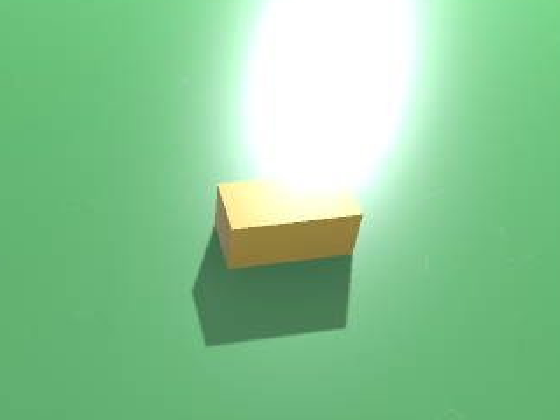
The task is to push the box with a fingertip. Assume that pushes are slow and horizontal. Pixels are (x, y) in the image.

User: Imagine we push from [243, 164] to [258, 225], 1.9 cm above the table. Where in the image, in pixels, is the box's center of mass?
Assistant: [285, 219]

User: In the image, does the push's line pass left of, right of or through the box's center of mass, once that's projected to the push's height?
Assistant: Left of it

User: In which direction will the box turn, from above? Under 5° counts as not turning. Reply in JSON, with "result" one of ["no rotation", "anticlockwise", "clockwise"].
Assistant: {"result": "anticlockwise"}
